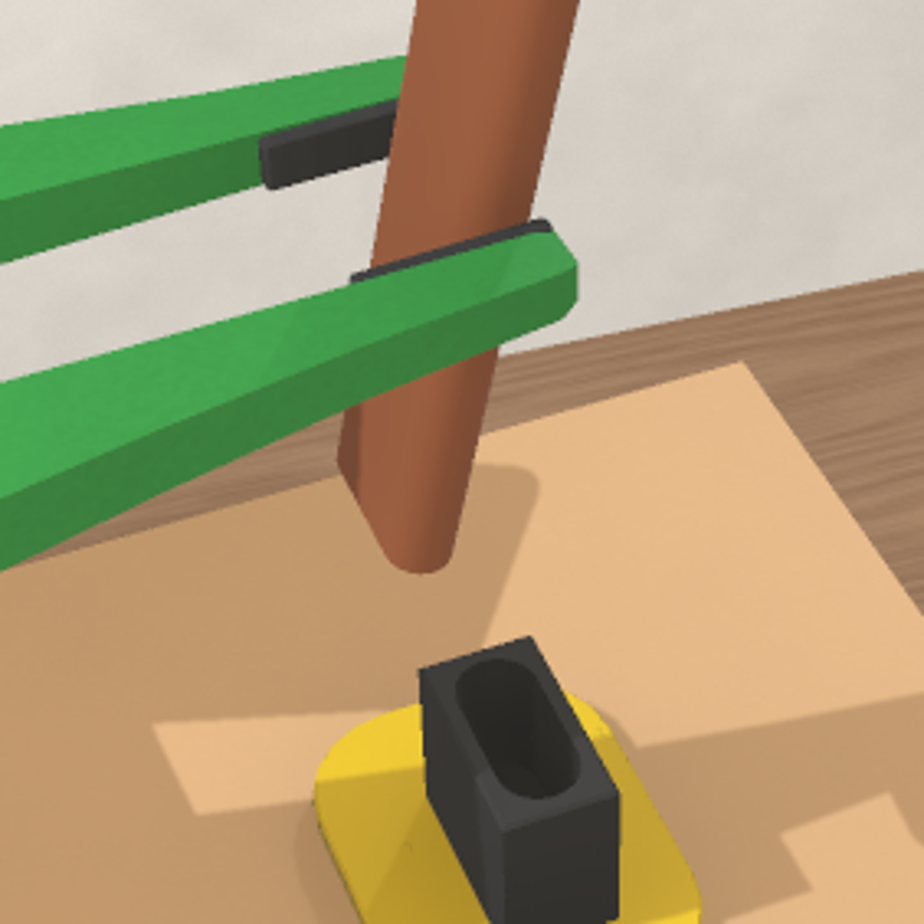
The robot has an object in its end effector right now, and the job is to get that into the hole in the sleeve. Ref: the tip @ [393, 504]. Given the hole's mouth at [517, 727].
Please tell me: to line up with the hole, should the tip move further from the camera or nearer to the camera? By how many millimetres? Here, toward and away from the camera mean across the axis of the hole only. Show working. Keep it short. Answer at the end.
Tip at [393, 504], hole at [517, 727]
Gap along the axis ≈ 31.9 mm
Pushed straight in, it lands at [410, 761]
Its miss has a component of 29.2 px nearer to the camera
Scale that way ≈ 8.39 px/mm
Offset = 29.2 / 8.39 = 3.5 mm
=> 3.5 mm further
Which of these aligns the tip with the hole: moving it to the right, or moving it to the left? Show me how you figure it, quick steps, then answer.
Tip at [393, 504], hole at [517, 727]
Gap along the axis ≈ 31.9 mm
Pushed straight in, it lands at [410, 761]
Its miss has a component of 107.7 px to the left
Scale that way ≈ 11.12 px/mm
Offset = 107.7 / 11.12 = 9.7 mm
=> Right
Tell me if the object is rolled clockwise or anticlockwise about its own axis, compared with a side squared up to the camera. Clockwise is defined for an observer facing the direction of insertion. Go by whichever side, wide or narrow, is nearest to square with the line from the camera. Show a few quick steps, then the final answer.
Across its tip, its midline runs from [361, 511] to [425, 497]
Square to the camera, that would run from [359, 497] to [428, 511]
So it's rolled about 31° anticlockwise
=> Anticlockwise
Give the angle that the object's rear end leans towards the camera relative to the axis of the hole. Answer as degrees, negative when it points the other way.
3
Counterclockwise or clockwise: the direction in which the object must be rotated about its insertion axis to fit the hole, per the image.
clockwise
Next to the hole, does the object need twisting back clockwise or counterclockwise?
clockwise
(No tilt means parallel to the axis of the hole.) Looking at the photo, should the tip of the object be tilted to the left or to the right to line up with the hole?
To the right.
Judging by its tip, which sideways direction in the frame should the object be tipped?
Right
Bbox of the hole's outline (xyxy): [454, 659, 581, 798]
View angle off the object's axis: 44°
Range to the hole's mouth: 24.6 cm
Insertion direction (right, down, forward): [0.02, 0.69, 0.72]
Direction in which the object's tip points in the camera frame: [-0.17, 0.65, 0.74]
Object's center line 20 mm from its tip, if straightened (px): [381, 313]
